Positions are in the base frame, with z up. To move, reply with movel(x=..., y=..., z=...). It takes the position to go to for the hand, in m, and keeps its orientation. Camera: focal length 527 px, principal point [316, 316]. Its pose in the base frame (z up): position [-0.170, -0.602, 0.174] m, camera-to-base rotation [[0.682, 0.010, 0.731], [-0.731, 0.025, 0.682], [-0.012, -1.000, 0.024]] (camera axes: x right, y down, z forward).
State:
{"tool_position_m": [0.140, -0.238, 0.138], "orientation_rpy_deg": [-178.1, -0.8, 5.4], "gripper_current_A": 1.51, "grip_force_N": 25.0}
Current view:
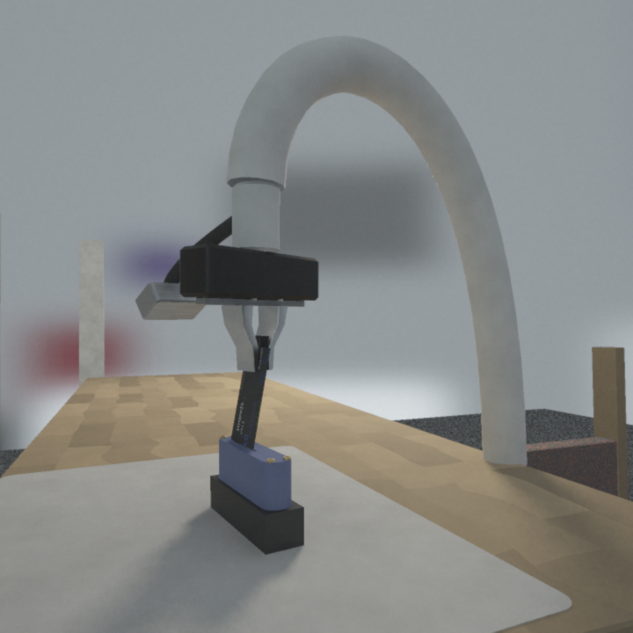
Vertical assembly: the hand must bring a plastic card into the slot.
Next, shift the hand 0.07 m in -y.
movel(x=0.140, y=-0.308, z=0.138)
